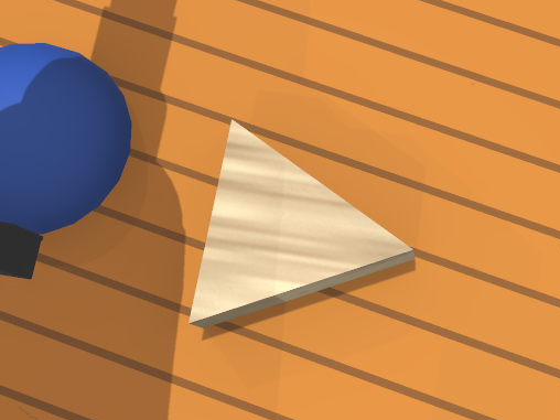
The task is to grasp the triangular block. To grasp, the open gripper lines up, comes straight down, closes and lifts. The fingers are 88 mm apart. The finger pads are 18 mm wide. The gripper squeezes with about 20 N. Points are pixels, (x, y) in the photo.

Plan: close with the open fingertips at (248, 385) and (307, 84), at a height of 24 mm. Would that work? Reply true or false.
false
